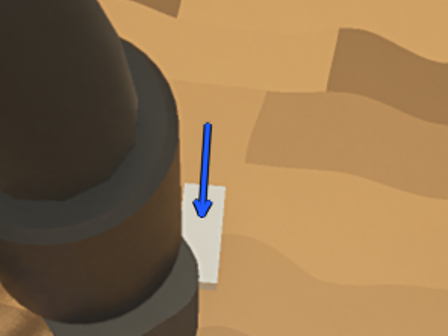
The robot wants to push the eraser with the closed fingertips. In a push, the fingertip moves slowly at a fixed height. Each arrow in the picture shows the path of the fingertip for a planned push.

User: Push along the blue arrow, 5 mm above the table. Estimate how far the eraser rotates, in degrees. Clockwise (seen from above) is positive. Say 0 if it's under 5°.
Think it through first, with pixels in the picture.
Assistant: The push goes from (207, 125) to (201, 214).
In the picture, it goes mostly down.
The center of mass is at (200, 236).
The push's line passes through the center of mass.
Pushing down, through the center of mass, slides it with almost no turn.
Answer: 0
